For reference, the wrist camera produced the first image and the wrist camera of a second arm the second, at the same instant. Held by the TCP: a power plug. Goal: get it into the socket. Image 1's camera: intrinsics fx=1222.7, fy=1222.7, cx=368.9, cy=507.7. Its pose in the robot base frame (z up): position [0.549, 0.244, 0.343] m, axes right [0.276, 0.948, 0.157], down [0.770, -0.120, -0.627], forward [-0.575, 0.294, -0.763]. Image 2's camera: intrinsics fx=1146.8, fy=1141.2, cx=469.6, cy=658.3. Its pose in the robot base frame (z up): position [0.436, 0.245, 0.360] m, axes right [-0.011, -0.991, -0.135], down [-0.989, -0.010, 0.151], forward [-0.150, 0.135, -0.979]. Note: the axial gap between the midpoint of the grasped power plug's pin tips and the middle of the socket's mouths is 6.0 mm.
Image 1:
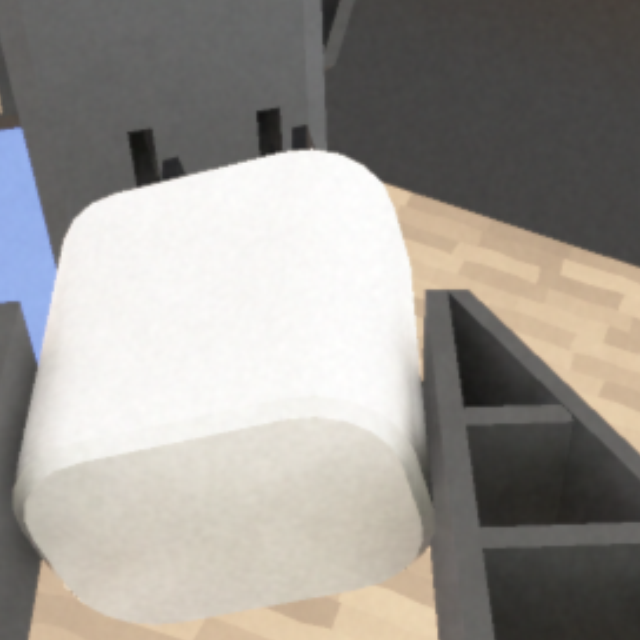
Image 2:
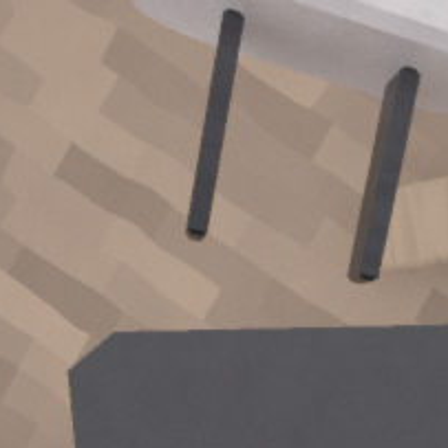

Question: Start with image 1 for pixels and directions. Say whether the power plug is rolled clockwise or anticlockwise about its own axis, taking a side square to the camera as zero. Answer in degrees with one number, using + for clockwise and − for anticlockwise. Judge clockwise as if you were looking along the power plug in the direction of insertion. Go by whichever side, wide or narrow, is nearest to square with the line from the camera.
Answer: -21
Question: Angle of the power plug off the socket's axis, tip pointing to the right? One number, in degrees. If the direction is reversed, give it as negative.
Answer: +14
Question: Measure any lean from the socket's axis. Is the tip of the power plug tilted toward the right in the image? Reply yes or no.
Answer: yes
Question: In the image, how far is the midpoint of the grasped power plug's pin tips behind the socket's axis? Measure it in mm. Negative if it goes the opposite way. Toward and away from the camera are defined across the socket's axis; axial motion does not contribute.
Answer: -0.8
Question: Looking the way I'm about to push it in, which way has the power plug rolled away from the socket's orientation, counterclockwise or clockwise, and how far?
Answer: Counterclockwise, 14°.
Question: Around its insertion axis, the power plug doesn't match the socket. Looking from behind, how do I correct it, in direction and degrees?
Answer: Clockwise by 14°
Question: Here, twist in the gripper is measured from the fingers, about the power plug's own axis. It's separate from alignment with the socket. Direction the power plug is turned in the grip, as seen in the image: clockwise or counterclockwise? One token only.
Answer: counterclockwise
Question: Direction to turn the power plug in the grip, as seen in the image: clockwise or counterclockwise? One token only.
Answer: clockwise
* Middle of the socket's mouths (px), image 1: [208, 152]
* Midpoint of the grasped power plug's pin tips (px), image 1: [245, 168]
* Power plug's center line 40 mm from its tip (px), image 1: [230, 473]
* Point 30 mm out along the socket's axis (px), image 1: [281, 343]
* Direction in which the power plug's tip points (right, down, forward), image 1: [-0.04, -0.75, 0.66]
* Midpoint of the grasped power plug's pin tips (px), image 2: [280, 260]
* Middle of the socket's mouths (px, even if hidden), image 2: [319, 341]
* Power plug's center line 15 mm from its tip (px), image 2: [319, 50]
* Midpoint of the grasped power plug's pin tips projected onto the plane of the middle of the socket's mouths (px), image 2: [284, 341]
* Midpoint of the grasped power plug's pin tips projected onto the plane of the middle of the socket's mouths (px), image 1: [231, 135]
